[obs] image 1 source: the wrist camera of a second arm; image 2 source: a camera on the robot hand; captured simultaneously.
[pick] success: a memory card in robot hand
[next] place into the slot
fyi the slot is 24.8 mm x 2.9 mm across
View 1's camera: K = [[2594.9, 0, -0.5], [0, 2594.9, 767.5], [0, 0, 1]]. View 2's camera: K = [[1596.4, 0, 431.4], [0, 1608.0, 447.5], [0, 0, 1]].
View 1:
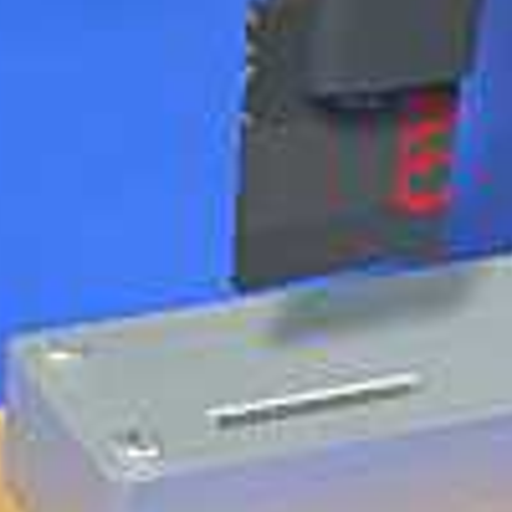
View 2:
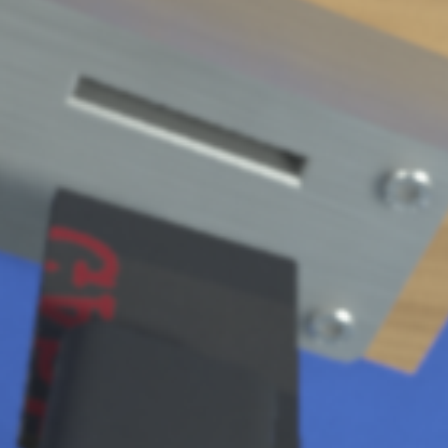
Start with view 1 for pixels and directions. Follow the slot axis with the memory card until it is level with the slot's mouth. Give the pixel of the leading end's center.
x=319, y=401
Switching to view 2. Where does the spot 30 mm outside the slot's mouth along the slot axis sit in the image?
x=164, y=325
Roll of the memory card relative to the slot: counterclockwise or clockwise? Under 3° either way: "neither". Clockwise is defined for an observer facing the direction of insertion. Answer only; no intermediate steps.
neither
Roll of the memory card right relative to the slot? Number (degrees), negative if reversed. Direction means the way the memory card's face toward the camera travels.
0.0
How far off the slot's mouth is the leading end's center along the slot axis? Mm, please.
16.4 mm
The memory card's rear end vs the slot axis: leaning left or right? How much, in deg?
Right, 2.9°
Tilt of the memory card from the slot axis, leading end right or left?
Left
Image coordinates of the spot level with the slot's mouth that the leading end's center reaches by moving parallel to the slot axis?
x=191, y=131
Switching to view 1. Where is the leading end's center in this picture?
x=337, y=269
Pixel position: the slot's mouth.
x=319, y=401
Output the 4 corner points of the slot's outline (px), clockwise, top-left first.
x=212, y=413, x=412, y=377, x=424, y=390, x=223, y=426
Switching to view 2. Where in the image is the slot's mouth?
x=191, y=131
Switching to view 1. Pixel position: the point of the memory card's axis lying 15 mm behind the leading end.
x=348, y=140
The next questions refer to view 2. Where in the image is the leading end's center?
x=177, y=230
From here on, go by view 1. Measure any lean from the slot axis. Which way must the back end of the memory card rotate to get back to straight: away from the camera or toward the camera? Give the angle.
Away from the camera, 1.7°
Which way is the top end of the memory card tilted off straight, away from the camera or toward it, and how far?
Toward the camera, 1.7 degrees
